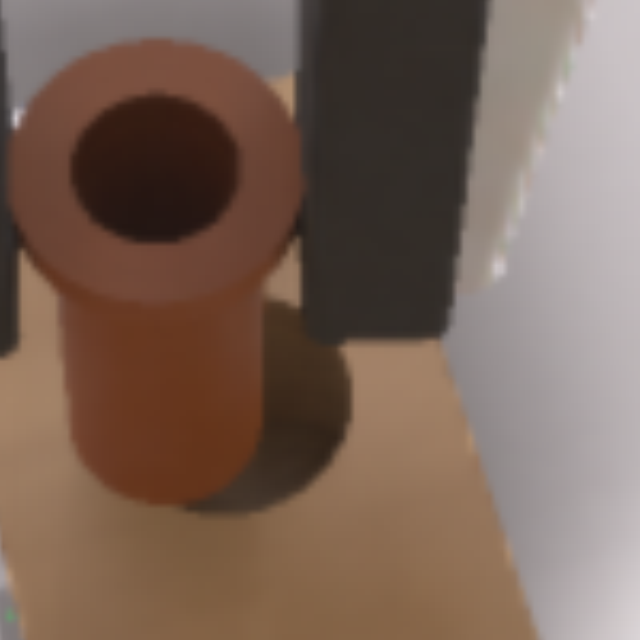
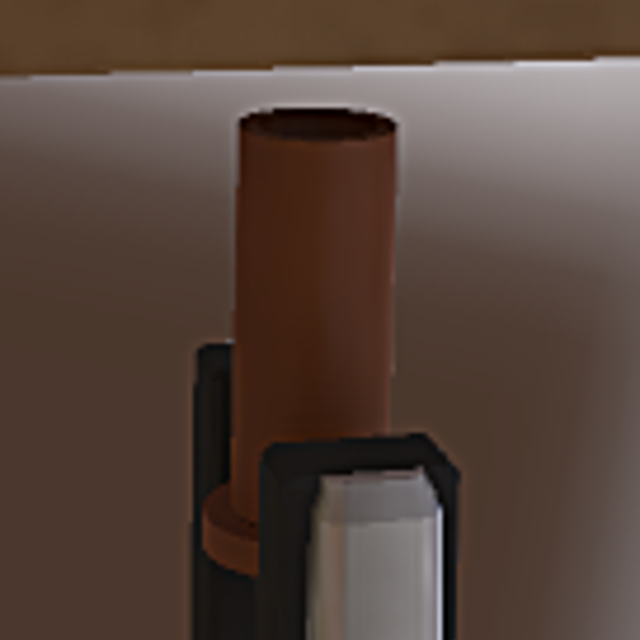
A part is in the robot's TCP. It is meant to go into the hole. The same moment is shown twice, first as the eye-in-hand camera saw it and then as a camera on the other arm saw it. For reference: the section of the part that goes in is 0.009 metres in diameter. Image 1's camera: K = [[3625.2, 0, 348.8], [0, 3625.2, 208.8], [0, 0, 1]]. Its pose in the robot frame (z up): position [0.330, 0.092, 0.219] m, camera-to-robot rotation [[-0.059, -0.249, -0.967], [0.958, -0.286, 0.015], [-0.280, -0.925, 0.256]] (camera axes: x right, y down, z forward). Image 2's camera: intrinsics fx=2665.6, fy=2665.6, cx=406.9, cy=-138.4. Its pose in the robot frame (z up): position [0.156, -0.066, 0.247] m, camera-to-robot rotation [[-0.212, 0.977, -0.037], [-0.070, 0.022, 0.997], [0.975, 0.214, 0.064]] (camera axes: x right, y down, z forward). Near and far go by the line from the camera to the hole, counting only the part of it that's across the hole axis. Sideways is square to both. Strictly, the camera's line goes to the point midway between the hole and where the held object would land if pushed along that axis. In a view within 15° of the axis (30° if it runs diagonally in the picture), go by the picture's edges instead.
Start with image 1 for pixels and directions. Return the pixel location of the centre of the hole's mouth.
(232, 403)
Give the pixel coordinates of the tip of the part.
(165, 416)
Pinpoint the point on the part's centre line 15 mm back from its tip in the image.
(159, 271)
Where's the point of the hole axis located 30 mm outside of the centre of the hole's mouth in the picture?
(118, 94)
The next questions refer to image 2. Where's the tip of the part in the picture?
(318, 124)
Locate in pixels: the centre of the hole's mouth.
(339, 55)
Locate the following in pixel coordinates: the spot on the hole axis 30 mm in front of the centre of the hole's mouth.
(353, 582)
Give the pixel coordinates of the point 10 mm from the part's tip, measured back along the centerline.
(314, 297)
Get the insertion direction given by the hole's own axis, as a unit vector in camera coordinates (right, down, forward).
[-0.03, -1.00, 0.02]
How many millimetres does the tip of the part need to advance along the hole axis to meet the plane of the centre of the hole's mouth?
4 mm
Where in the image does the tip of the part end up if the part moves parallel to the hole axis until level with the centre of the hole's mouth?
(316, 59)
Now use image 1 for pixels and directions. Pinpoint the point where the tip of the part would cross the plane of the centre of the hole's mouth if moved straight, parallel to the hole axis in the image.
(178, 448)
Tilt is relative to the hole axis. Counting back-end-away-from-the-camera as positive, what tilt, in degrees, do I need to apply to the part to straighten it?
3 degrees
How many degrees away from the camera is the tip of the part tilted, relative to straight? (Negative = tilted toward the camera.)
3°
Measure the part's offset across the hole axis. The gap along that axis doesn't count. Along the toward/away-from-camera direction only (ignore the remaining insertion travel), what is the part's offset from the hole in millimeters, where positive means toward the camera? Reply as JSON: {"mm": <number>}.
{"mm": 1}
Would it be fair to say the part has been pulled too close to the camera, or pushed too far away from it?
pulled
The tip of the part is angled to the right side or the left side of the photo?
It is angled to the left side.
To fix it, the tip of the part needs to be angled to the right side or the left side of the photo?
It needs to be angled to the right side.
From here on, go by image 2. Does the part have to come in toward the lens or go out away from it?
out
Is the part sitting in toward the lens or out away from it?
in
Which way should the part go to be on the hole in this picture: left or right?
right
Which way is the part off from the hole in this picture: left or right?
left
